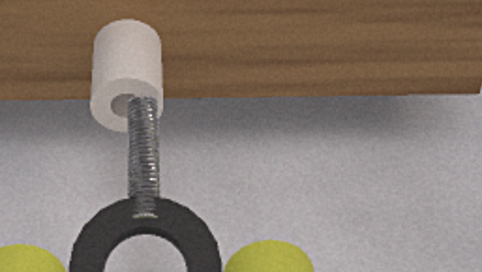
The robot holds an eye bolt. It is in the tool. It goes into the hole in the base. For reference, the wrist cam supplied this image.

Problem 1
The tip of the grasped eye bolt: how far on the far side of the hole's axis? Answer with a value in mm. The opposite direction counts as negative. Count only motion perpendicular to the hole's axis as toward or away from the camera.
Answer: -1
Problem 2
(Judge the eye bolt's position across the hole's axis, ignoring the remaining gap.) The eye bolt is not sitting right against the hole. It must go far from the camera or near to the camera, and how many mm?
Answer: Far from the camera, by 1 mm.
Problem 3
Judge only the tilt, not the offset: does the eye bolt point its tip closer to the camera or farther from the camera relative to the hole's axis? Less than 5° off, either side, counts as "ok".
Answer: Closer
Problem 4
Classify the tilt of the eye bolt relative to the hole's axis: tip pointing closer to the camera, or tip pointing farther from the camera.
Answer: Closer
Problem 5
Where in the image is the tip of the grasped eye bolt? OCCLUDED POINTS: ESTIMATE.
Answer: [142, 102]
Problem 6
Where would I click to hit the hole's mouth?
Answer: [126, 105]
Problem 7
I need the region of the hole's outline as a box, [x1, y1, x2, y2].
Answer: [110, 93, 143, 117]
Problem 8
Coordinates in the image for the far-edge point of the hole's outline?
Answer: [126, 117]
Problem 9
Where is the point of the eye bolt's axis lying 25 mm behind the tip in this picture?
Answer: [145, 253]
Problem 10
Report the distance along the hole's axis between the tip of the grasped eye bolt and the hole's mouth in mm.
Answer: 1 mm
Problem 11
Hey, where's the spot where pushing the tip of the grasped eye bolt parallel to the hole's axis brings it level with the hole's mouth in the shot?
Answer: [142, 98]
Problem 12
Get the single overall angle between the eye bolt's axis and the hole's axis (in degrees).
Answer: 17.1°
